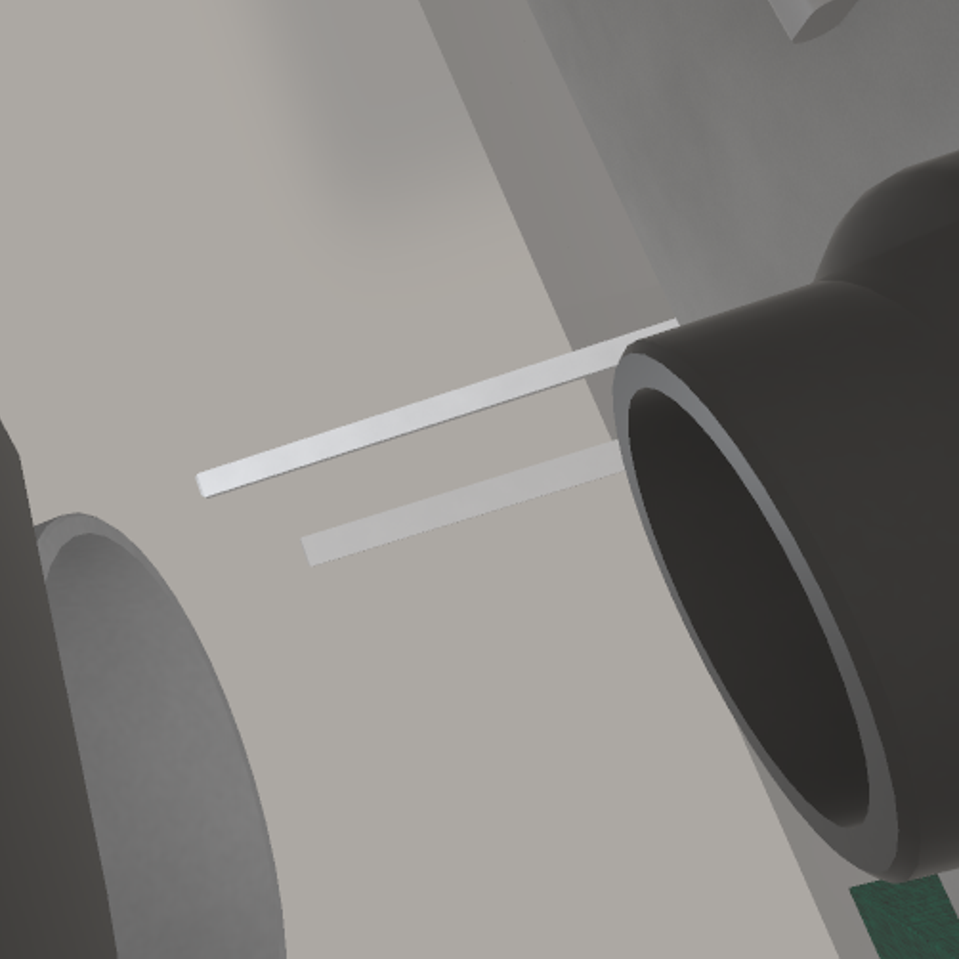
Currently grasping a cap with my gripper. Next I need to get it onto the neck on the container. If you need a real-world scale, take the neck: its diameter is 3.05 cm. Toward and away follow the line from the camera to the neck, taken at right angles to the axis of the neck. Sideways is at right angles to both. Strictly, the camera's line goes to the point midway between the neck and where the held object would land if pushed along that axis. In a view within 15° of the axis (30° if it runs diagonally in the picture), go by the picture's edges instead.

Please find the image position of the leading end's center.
[168, 778]
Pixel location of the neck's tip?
[731, 595]
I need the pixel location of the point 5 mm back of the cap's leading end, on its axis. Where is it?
[96, 800]
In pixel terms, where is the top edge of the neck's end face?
[619, 362]
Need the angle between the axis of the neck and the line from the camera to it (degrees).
76
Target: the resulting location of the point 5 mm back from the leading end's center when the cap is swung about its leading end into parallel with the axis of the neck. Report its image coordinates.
[91, 799]
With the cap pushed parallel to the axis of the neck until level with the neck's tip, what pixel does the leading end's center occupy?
[744, 615]
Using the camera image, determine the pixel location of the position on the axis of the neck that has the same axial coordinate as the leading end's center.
[164, 757]
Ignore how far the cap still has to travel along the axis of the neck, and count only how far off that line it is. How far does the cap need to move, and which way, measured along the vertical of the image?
1.2 mm toward the top
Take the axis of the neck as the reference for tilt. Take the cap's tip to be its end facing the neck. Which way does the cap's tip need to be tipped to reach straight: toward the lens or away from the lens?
Away from the lens, by 10°.
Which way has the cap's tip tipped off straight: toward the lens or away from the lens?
Toward the lens, by 10°.
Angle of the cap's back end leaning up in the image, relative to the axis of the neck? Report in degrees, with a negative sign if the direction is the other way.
-1
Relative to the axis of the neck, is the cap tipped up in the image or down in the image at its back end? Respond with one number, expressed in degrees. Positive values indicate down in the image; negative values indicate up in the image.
1
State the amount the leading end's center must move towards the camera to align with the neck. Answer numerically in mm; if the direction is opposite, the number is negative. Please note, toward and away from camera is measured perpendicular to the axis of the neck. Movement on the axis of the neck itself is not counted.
-0.7
